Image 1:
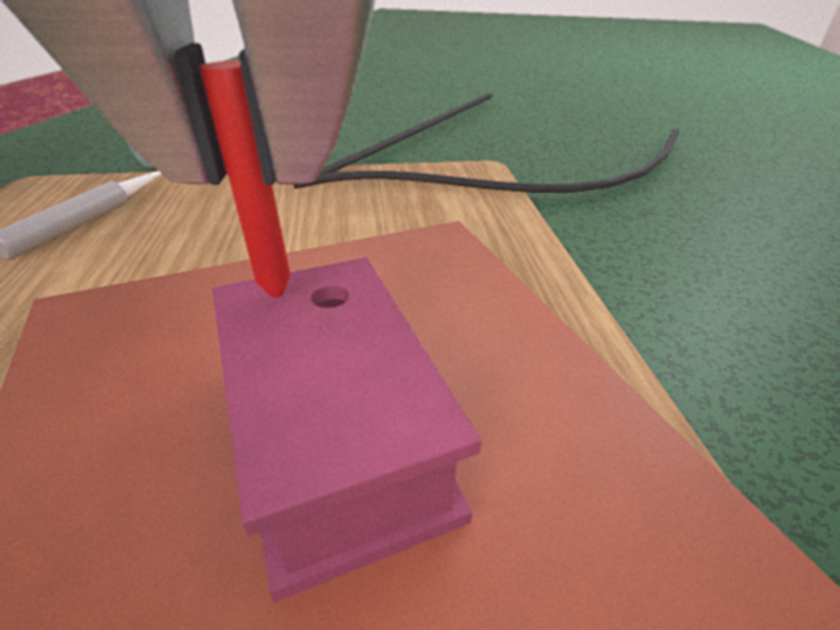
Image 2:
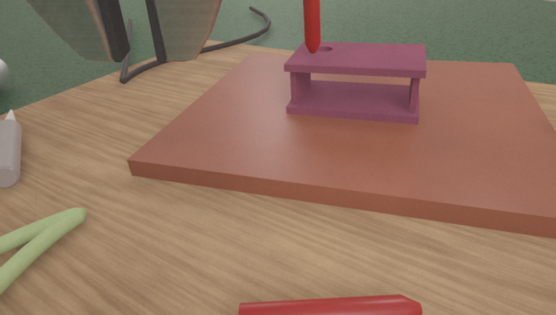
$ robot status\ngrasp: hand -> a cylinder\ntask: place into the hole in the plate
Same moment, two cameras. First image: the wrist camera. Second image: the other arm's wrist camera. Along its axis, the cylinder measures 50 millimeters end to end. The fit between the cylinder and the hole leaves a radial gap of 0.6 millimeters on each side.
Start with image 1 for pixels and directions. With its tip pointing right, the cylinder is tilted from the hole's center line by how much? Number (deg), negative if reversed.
1

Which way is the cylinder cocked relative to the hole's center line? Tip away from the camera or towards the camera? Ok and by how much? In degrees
Towards, 1°
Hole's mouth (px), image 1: (330, 296)
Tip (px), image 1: (276, 294)
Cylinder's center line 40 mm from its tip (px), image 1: (237, 121)
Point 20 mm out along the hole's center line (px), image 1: (320, 222)
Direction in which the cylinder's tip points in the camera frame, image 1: [0.01, 0.80, 0.59]
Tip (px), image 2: (313, 52)
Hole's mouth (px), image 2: (324, 49)
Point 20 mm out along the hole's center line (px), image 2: (324, 10)
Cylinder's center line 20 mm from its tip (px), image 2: (311, 12)
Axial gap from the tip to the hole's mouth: 0.002 m
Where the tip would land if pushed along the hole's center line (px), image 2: (313, 55)
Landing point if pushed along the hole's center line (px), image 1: (278, 299)

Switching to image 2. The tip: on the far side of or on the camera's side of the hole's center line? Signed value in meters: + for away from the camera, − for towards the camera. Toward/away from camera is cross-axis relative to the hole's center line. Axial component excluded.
-0.011

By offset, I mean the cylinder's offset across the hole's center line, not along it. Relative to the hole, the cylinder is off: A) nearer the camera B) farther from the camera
A
